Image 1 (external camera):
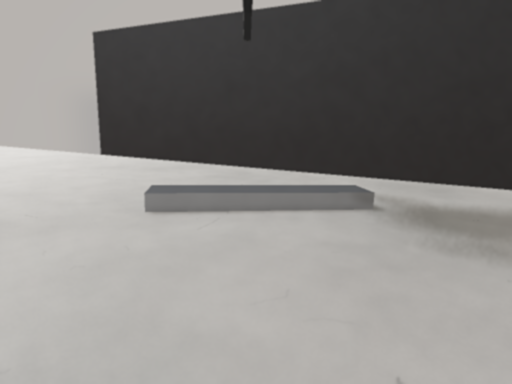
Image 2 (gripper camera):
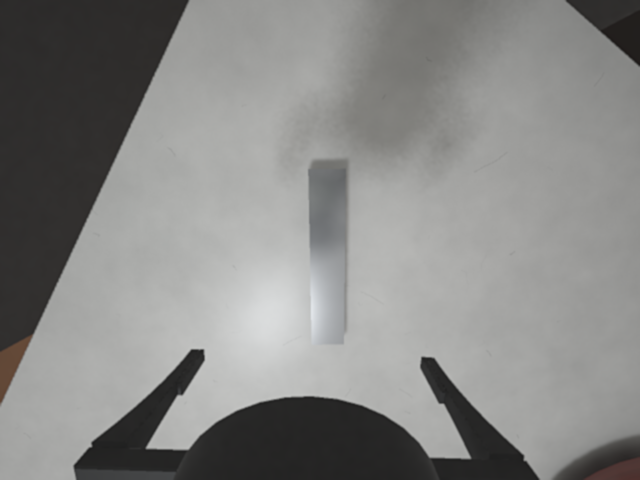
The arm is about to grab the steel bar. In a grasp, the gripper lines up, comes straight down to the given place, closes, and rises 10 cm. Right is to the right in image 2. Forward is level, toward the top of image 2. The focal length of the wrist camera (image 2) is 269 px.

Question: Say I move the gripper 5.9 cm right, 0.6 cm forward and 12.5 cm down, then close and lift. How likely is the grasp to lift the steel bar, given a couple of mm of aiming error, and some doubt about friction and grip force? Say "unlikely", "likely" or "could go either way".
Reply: unlikely
